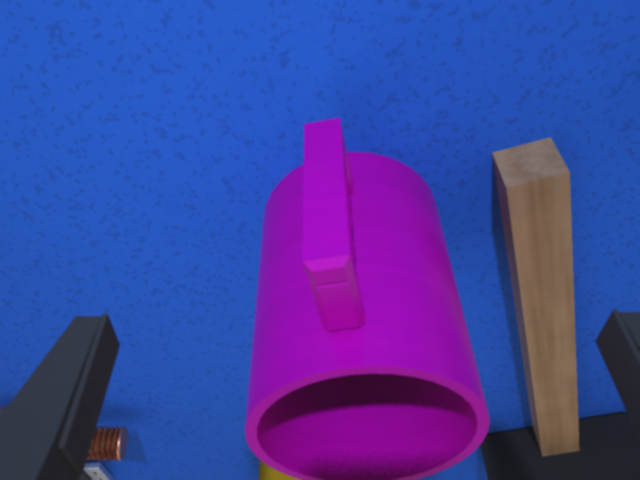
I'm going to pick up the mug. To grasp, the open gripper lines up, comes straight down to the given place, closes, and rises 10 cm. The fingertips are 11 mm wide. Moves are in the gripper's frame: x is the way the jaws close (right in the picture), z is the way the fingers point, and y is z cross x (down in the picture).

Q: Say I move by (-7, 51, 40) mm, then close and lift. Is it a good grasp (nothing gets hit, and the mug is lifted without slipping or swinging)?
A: Yes

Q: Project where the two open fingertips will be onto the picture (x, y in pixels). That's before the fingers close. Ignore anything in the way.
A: (162, 326) and (482, 323)
